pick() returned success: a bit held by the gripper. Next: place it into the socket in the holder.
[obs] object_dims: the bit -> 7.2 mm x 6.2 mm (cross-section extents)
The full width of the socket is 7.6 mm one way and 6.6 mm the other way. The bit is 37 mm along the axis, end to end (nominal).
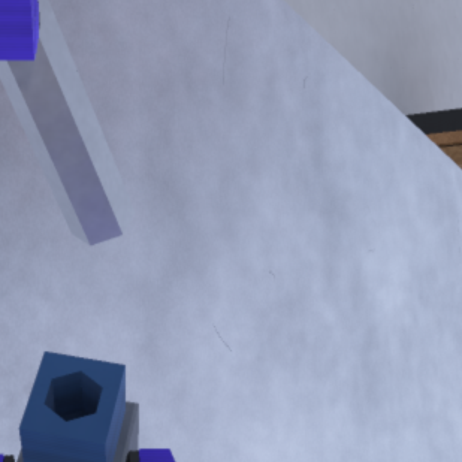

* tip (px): [104, 225]
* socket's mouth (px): [73, 395]
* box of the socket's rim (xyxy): [45, 371, 102, 420]
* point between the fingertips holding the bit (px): [19, 3]
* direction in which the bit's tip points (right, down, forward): [0.32, 0.79, 0.52]
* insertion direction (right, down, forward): [0.01, 0.76, 0.65]
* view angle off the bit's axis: 54.5 degrees
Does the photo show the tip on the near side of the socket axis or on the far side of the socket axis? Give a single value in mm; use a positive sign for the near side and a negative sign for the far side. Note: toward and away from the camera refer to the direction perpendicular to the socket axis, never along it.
-2
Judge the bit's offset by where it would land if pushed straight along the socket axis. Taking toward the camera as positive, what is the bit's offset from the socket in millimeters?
-2 mm
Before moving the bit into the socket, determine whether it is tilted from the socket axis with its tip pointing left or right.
right
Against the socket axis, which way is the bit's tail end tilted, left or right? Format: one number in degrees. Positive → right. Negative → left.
-17.6
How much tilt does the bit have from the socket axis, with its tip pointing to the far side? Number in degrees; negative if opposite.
-8.4
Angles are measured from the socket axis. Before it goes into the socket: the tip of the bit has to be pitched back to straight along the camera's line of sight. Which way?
Away from the lens
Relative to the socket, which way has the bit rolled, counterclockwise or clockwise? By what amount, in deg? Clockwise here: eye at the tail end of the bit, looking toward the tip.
clockwise, 9.3 degrees
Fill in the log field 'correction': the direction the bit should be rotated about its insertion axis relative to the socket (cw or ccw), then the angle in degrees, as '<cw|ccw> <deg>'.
ccw 9.3
